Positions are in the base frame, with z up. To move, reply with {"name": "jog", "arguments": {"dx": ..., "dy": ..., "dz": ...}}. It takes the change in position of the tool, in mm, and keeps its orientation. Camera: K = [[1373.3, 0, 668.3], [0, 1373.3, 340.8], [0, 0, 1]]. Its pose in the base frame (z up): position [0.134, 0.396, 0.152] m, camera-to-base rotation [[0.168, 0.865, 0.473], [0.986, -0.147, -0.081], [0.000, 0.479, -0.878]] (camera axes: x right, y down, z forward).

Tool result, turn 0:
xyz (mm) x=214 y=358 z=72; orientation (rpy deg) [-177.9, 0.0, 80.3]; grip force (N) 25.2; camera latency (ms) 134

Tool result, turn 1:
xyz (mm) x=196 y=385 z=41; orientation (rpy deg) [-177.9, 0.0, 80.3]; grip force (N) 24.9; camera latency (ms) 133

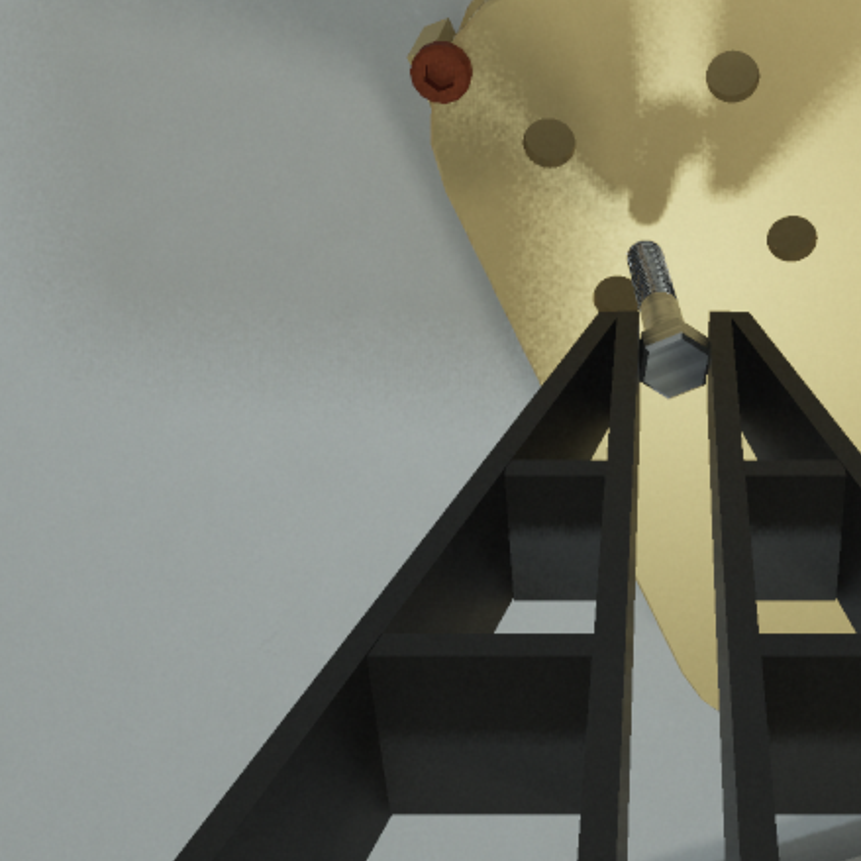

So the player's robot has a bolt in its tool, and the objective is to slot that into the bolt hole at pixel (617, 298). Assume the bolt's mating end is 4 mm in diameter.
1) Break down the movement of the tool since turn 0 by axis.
x=-18 y=27 z=-31
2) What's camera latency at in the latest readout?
133 ms
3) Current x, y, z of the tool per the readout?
x=196 y=385 z=41
